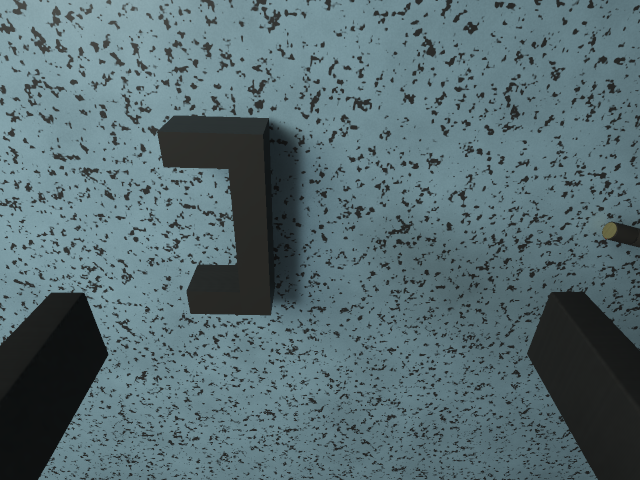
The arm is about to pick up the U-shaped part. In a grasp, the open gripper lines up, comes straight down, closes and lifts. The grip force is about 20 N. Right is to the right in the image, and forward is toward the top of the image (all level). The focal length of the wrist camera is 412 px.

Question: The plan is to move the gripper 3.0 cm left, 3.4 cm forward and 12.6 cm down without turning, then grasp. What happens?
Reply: The fingers miss it, and close on air.
